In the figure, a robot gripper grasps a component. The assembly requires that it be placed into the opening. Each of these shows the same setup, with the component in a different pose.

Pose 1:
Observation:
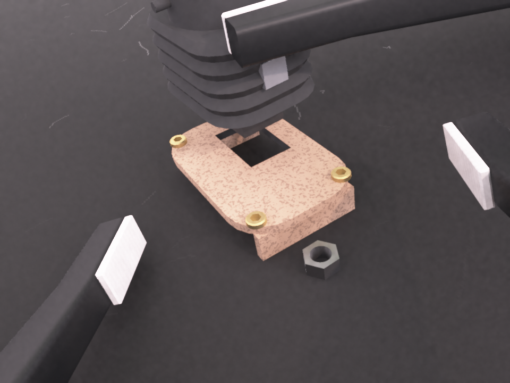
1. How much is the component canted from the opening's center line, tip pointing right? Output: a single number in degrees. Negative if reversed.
+1.2
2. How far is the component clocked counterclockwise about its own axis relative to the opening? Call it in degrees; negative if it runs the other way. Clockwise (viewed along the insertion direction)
+1.6
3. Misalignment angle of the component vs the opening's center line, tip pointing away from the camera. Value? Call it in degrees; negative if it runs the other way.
+0.6
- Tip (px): [244, 115]
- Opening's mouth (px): [251, 141]
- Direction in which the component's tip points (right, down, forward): [0.16, 0.75, 0.64]

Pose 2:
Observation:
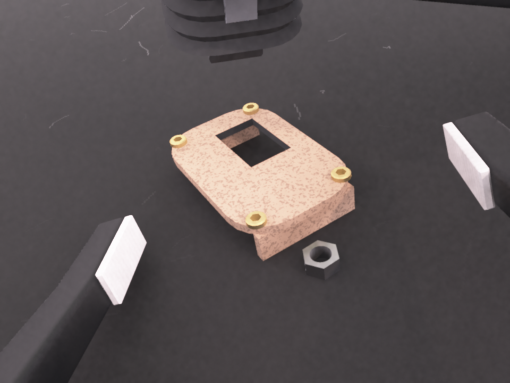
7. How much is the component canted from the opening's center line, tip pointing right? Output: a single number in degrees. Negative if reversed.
-5.9
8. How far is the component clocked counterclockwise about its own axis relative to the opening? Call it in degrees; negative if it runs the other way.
-20.5
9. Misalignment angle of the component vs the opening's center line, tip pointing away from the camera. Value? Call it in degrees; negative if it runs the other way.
+12.6
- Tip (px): [229, 35]
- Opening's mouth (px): [251, 141]
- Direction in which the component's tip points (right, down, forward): [0.01, 0.62, 0.78]

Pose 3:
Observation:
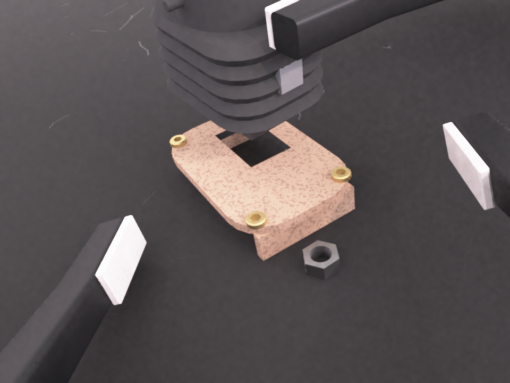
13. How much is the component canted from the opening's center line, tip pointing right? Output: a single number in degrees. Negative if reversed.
-2.1
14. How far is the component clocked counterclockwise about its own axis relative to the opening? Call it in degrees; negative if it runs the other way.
+6.0
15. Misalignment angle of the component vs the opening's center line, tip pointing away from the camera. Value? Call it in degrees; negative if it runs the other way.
+4.1
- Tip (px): [246, 115]
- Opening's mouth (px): [251, 141]
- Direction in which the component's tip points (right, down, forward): [0.10, 0.72, 0.69]

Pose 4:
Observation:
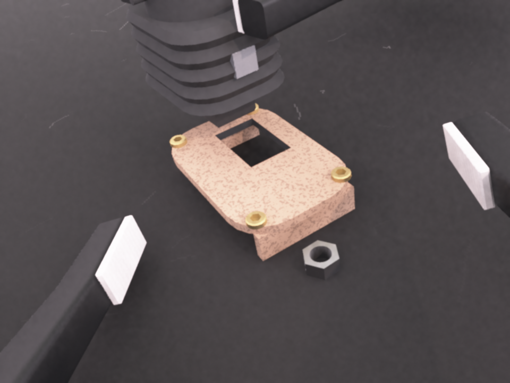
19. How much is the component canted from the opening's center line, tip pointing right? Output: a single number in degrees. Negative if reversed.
-0.2
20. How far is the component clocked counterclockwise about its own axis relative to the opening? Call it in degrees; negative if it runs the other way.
+2.7
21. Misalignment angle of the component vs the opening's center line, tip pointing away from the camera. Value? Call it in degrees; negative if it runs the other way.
-0.7
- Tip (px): [219, 107]
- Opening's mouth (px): [251, 141]
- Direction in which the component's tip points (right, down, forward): [0.14, 0.77, 0.62]

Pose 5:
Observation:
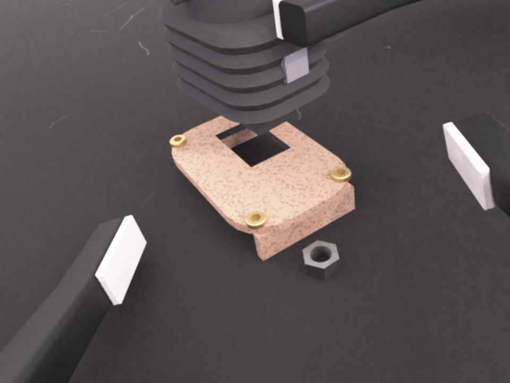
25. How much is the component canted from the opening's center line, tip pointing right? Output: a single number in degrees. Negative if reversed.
-0.5
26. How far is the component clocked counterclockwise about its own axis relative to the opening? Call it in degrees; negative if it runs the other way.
+5.5
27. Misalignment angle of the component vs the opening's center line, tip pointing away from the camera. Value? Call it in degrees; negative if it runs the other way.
-0.5
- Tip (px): [255, 113]
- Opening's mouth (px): [251, 141]
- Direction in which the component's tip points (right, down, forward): [0.14, 0.77, 0.62]

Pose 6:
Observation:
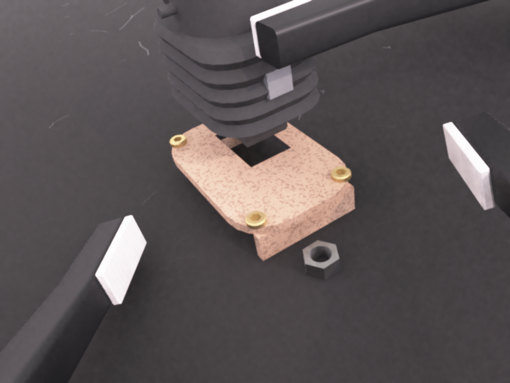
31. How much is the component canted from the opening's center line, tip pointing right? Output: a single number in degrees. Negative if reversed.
0.0
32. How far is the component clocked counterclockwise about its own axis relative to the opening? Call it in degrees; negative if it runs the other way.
0.0
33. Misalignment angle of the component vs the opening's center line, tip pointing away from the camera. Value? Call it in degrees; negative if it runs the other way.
0.0
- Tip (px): [248, 123]
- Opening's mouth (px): [251, 141]
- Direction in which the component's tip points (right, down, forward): [0.15, 0.76, 0.63]

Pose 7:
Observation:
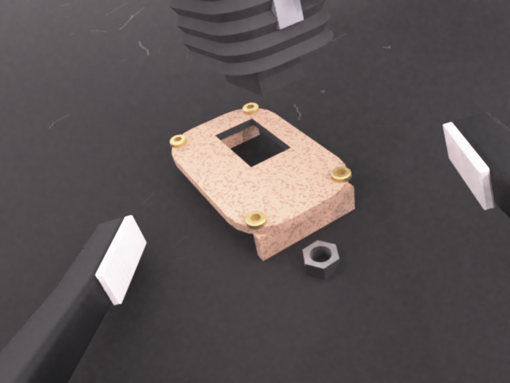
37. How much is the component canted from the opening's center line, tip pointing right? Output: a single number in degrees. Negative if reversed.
+4.7
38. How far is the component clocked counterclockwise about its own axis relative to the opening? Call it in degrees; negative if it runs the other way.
-0.2
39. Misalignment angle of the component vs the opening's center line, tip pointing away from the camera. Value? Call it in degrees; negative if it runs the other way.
-8.2
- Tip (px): [264, 80]
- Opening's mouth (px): [251, 141]
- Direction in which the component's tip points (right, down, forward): [0.24, 0.83, 0.51]
